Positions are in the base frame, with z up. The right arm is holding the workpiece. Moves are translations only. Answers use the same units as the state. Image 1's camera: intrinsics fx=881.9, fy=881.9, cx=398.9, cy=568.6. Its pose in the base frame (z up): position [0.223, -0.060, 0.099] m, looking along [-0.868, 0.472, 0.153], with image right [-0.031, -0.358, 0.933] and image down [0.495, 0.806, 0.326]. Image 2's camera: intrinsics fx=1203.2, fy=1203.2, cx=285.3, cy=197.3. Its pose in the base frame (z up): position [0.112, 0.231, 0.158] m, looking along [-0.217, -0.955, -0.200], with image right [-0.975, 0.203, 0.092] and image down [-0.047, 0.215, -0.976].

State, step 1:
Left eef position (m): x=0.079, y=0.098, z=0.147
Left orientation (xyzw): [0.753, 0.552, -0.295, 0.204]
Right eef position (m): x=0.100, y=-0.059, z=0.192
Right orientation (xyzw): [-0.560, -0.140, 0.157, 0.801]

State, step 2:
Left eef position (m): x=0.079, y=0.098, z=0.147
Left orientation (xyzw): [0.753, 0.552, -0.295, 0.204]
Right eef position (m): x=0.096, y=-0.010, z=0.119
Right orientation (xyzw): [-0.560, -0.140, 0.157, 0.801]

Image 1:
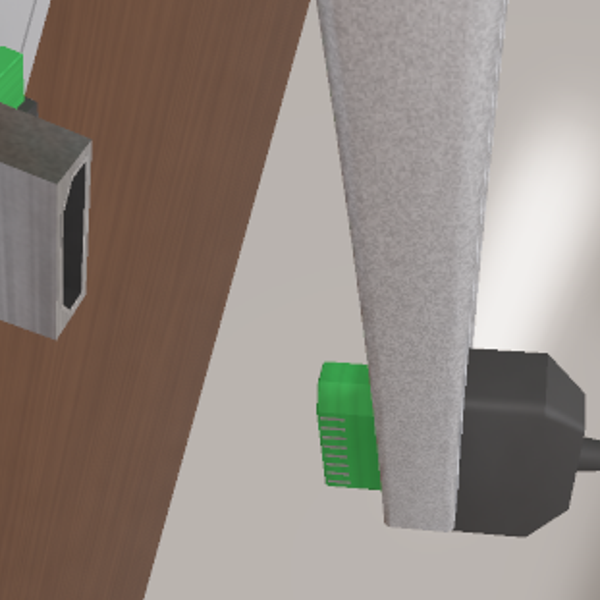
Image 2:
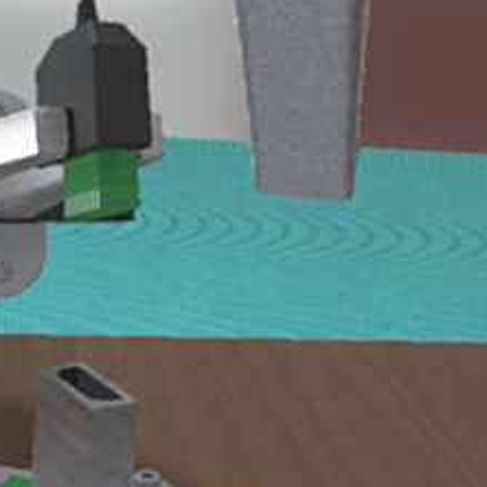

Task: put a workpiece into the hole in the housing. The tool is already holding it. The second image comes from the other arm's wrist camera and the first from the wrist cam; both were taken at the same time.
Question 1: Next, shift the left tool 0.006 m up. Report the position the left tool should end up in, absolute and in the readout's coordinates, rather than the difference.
x=0.079, y=0.098, z=0.153

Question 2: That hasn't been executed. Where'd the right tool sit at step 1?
x=0.100, y=-0.059, z=0.192

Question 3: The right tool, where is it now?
x=0.096, y=-0.010, z=0.119
